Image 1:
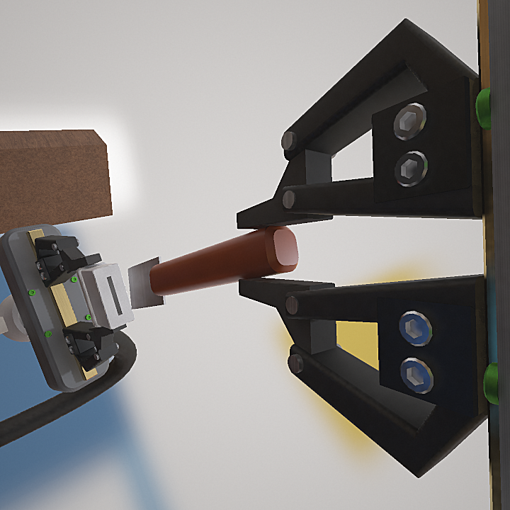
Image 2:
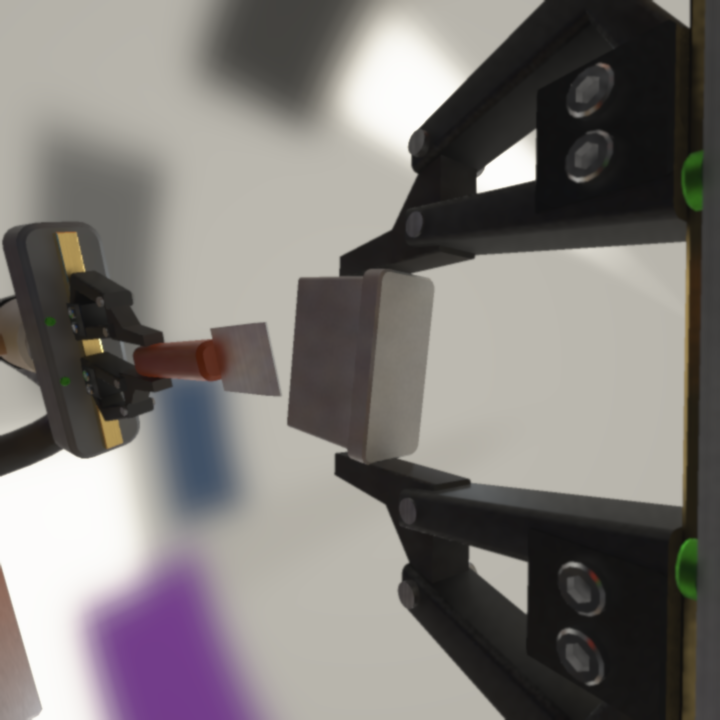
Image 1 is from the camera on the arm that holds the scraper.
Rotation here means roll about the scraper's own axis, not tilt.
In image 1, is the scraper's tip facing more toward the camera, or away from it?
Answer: away
